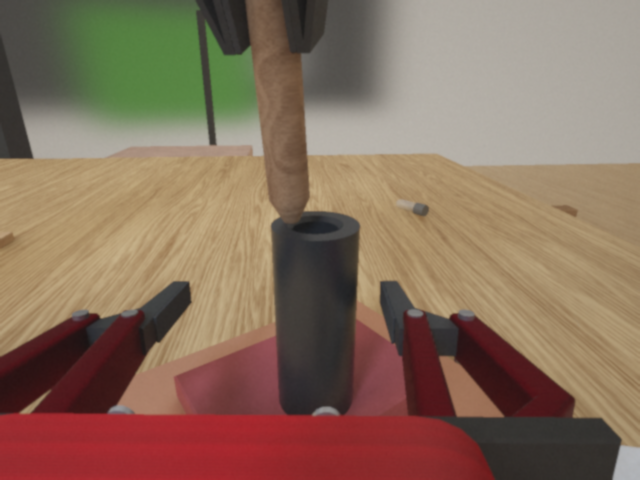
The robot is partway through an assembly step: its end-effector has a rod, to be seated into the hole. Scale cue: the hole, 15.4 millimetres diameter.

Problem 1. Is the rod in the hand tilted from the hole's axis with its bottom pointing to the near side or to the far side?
Far side

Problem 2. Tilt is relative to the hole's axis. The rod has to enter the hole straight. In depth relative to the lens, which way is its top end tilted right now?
Toward the lens

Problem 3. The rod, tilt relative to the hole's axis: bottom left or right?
Right

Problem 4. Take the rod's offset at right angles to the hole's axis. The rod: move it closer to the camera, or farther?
Closer

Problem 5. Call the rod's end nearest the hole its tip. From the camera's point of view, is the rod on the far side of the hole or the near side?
The far side
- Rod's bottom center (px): (291, 220)
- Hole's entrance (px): (315, 224)
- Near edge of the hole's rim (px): (316, 232)
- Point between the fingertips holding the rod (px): (274, 44)
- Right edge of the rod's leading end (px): (299, 219)
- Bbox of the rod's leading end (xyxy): [283, 216, 299, 223]
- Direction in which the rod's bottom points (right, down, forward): [0.05, 0.87, 0.49]

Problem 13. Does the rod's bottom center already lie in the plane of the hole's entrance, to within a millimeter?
Yes
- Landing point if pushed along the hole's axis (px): (291, 221)
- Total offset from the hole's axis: 8.5 mm
